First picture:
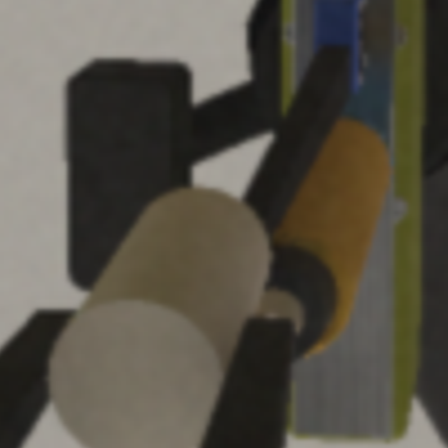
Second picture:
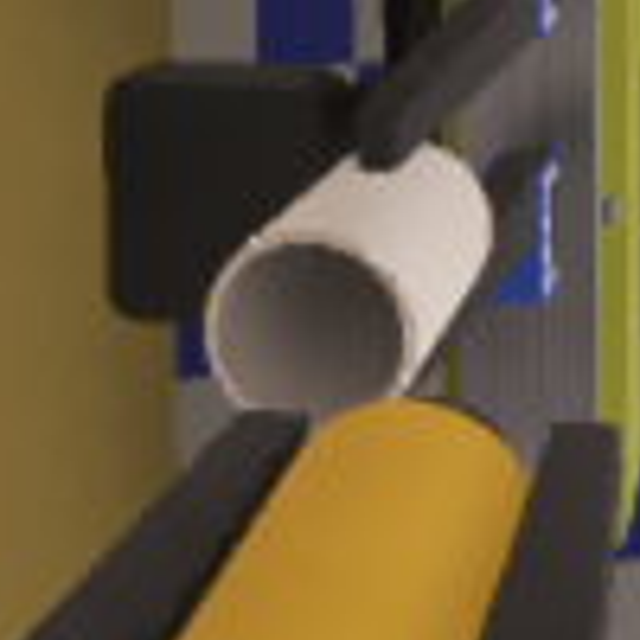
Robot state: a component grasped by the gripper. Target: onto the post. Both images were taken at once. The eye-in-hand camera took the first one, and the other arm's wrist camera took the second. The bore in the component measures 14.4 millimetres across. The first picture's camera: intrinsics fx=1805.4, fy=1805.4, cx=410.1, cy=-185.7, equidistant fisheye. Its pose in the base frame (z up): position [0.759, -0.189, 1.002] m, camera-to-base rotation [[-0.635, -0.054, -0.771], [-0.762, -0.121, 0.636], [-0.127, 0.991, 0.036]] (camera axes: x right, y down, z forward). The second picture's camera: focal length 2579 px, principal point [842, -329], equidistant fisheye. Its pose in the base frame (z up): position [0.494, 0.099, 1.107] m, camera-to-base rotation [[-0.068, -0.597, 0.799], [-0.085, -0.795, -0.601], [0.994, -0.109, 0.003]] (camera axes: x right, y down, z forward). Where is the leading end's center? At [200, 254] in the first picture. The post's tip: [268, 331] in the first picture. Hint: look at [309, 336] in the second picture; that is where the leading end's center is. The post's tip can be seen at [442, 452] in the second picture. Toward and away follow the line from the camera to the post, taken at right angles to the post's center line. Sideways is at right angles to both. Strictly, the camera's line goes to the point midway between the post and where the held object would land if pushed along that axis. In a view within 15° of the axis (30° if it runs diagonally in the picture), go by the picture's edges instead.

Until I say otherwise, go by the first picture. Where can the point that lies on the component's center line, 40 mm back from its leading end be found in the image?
[147, 360]

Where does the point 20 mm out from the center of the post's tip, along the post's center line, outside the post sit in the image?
[244, 385]

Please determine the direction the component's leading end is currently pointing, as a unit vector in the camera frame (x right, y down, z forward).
[0.01, -0.02, 1.00]

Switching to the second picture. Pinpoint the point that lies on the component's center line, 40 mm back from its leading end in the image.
[391, 240]

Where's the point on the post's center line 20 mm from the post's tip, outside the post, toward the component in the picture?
[476, 378]

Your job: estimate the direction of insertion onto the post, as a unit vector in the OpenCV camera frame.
[0.01, 0.00, -1.00]

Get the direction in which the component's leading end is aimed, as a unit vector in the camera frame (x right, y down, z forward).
[0.02, -0.04, -1.00]

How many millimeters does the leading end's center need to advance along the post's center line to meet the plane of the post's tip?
5 mm

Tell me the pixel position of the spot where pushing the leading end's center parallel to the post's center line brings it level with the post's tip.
[297, 351]

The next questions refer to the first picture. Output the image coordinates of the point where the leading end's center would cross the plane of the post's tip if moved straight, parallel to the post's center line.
[207, 244]

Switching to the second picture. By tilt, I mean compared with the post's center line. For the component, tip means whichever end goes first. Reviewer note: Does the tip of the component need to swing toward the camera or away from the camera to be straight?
The tip needs to swing 2.2° away from the camera.

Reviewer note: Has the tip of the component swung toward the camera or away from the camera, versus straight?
The tip has swung 2.2° toward the camera.

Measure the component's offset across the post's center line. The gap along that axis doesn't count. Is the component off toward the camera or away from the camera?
toward the camera

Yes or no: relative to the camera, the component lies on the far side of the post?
No

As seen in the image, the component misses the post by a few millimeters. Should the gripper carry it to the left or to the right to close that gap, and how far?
To the right, 13 mm

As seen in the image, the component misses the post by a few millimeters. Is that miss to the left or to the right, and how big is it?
To the left, 13 mm

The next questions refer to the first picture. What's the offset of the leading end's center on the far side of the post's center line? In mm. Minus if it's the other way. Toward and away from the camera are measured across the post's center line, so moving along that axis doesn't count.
-6

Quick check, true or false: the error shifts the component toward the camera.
True

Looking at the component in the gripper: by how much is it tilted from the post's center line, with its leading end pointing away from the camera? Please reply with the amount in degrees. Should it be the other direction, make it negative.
1.3
